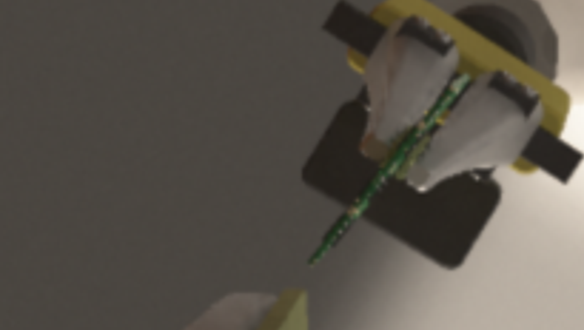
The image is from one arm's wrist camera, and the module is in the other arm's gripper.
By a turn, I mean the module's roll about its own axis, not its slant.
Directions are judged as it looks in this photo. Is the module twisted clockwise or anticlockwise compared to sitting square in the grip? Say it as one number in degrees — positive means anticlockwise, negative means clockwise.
-6
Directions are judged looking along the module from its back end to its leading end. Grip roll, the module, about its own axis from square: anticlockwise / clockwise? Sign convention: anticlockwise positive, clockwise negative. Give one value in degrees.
6
